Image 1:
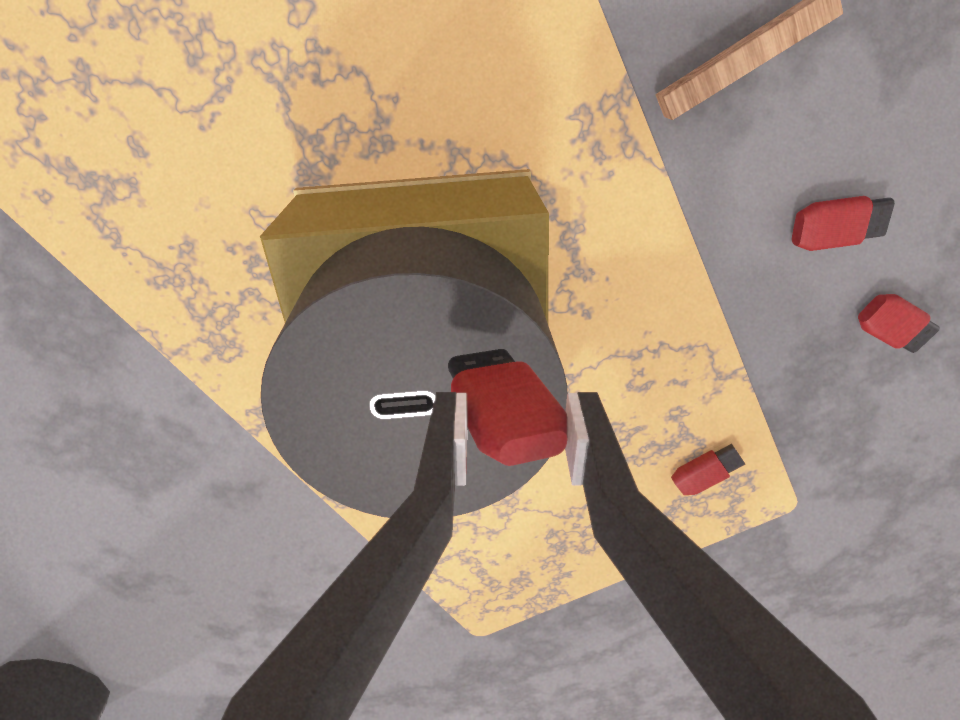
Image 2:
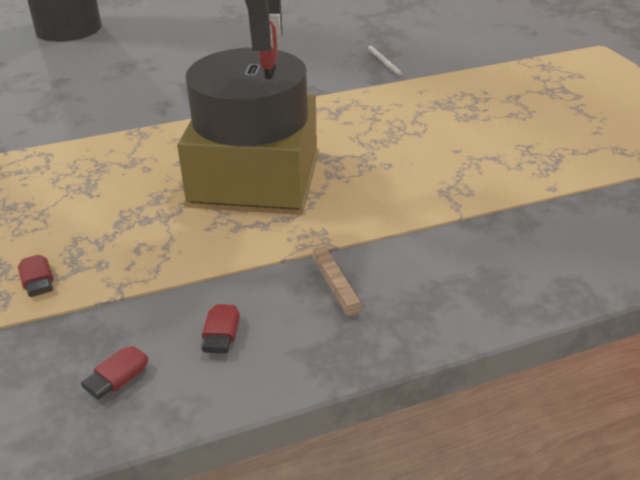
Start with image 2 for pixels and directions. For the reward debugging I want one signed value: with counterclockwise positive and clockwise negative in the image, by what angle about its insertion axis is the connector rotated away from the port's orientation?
-4°

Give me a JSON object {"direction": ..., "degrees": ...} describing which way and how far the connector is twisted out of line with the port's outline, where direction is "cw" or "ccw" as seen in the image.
{"direction": "cw", "degrees": 4}

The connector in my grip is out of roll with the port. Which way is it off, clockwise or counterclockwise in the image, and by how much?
Clockwise, by 4°.

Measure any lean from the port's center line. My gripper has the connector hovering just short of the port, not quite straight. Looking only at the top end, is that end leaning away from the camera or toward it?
Toward the camera.

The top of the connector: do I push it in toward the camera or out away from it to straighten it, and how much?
Out away from the camera, 14 degrees

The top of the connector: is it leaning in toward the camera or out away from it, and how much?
In toward the camera, 14 degrees

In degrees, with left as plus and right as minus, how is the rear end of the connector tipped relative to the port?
+2°

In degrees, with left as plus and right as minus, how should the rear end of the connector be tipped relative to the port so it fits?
-2°

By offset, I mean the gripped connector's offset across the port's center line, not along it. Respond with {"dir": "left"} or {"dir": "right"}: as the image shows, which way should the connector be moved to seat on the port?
{"dir": "left"}

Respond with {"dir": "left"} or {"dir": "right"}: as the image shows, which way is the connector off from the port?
{"dir": "right"}

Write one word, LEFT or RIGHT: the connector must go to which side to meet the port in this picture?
LEFT

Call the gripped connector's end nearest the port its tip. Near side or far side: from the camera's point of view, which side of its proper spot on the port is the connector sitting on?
Near side

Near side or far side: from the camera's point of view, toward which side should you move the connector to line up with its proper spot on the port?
Far side

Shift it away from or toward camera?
Away
